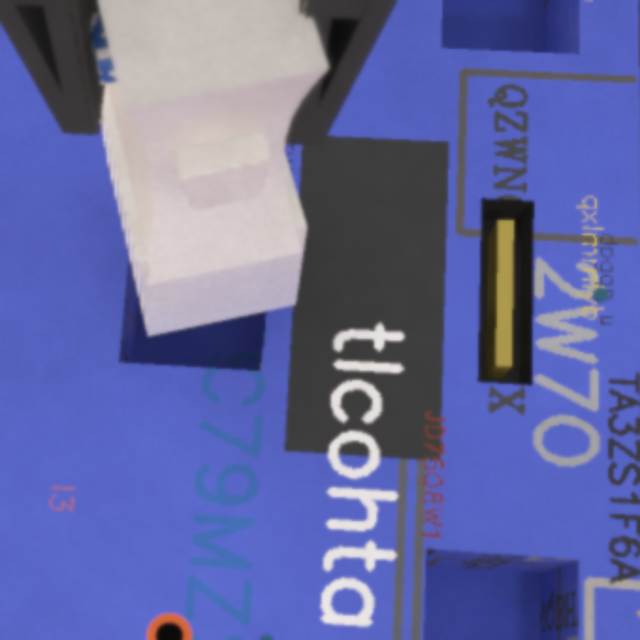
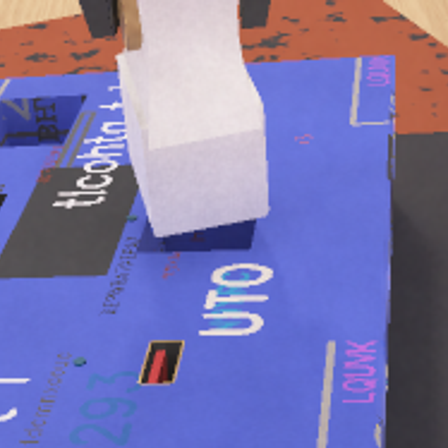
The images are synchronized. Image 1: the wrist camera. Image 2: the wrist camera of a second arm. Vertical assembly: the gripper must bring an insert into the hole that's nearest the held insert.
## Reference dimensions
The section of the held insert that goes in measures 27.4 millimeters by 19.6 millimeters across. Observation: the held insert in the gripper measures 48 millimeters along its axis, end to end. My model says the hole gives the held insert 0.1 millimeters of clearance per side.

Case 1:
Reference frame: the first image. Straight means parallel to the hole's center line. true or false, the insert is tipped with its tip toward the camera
true
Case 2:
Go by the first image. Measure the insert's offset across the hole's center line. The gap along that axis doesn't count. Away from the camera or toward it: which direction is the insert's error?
Away from the camera.
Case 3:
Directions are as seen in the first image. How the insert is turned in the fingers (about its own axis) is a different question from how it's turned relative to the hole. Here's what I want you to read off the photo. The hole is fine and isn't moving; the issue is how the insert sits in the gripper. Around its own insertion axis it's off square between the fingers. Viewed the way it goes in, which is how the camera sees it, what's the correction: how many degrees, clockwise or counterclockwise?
17 degrees clockwise
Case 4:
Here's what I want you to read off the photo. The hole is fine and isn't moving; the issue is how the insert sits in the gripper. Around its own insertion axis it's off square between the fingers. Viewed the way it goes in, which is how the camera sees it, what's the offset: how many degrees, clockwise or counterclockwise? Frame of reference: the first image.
17 degrees counterclockwise
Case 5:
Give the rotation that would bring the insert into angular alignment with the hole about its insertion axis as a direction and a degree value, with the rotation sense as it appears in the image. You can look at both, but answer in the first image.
clockwise 17 deg
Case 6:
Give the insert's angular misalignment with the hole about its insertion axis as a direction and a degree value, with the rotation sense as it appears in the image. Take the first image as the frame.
anticlockwise 17 deg
